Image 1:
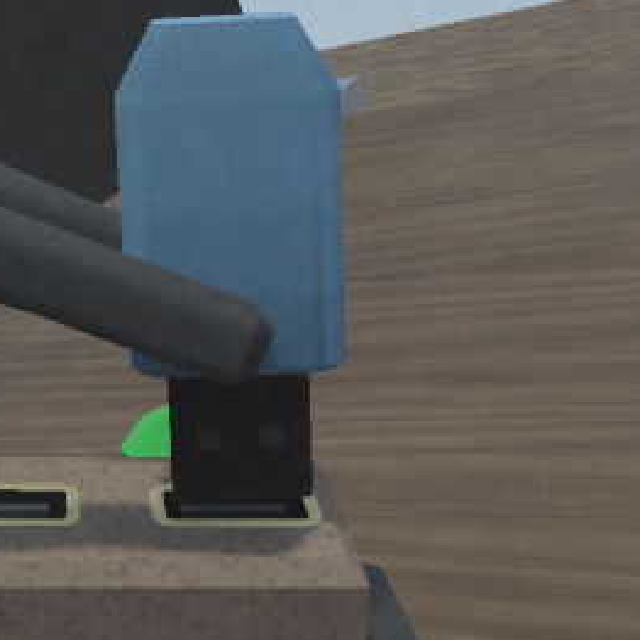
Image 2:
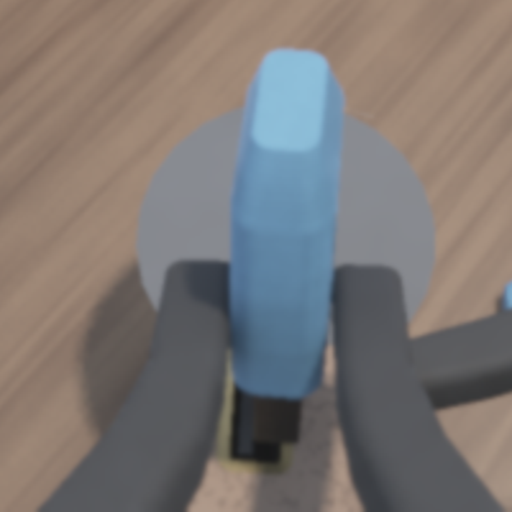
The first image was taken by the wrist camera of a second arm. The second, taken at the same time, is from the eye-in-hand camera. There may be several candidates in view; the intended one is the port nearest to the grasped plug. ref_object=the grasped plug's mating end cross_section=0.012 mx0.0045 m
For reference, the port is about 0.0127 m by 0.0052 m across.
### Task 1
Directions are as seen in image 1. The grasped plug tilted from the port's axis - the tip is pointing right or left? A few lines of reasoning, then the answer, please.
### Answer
Tip at (241, 489)
30 mm back along its center line: (227, 154)
If it were straight, that would be at (256, 160)
The difference has a component of 29.4 px left
At about 12.28 px/mm, that's 29.4 / 12.28 = 2.4 mm
Its tail end leans asin(2.4 / 30) = 5° that way, so its tip points right
=> Right

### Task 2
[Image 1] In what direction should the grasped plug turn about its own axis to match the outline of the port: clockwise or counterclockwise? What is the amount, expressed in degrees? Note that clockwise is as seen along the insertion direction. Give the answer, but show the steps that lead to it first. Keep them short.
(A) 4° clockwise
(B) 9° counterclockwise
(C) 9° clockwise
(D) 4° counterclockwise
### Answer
Across its tip, its midline runs from (172, 491) to (310, 487)
Matched to the port, that would run from (172, 493) to (309, 485)
So it's rolled about 4° clockwise
=> D

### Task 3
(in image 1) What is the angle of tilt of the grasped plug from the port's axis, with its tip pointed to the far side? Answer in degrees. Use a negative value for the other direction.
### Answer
-4

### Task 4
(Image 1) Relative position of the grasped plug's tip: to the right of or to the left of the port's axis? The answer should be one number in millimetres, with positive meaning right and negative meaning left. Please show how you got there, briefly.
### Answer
Tip at (241, 489), port at (234, 504)
Gap along the axis ≈ 2.8 mm
Pushed straight in, it lands at (239, 518)
Its miss has a component of 5.8 px right
Scale that way ≈ 11.38 px/mm
Offset = 5.8 / 11.38 = 0.5 mm
=> +0.5

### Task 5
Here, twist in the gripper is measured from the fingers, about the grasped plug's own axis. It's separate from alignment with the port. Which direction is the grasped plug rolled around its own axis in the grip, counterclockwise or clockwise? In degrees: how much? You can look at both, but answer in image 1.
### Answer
4° clockwise
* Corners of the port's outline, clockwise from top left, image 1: (161, 490), (299, 490), (310, 520), (166, 519)
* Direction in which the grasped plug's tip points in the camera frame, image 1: [0.07, 0.98, 0.20]
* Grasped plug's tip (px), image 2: (281, 390)
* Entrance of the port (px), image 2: (256, 407)
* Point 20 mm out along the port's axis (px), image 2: (276, 272)
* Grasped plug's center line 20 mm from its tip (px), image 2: (285, 262)
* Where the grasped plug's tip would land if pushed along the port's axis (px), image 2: (279, 408)
